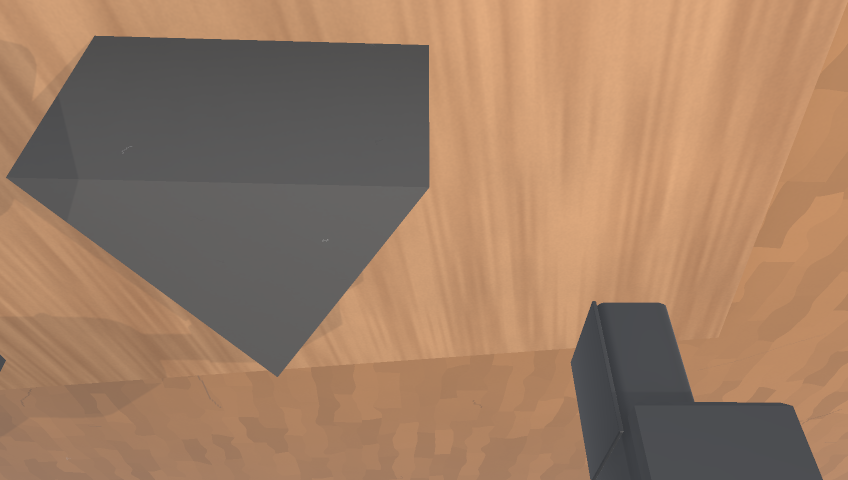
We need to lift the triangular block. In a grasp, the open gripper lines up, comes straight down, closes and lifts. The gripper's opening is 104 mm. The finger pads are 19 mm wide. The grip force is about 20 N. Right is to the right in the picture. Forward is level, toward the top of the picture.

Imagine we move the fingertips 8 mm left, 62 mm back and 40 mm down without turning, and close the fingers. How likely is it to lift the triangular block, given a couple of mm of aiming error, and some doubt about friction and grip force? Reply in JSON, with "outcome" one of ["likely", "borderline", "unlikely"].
{"outcome": "unlikely"}

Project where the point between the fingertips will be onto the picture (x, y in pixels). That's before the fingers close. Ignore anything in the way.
[308, 328]

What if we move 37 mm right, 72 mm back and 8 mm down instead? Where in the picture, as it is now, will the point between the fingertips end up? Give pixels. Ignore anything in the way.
[468, 453]
